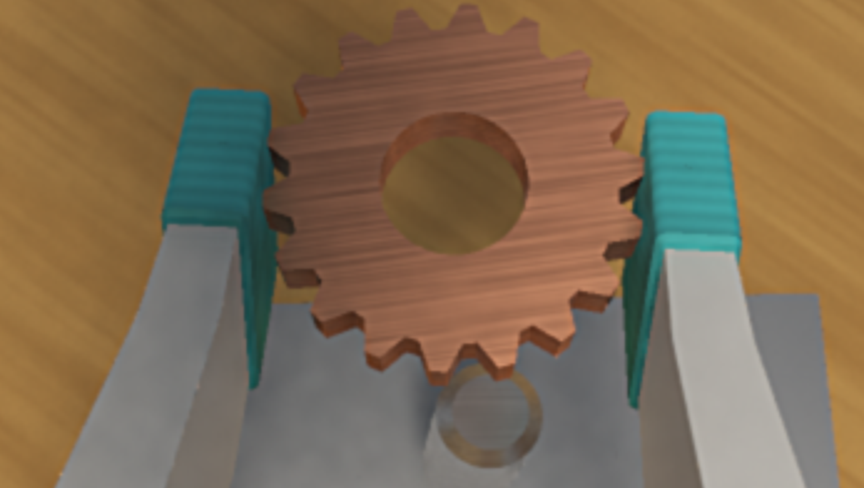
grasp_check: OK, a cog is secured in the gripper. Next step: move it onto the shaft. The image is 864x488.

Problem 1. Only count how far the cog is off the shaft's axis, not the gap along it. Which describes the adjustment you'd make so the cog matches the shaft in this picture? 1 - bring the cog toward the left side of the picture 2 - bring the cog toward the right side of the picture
2
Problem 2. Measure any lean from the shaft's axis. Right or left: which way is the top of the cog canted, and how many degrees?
Left, 3 degrees
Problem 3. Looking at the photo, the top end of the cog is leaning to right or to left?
left
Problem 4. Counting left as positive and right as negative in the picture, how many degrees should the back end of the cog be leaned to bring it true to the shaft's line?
-3°
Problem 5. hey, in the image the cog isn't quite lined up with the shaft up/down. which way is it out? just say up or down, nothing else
up
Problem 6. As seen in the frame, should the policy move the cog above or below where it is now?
Below
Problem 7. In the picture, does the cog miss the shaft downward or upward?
It misses upward in the picture.
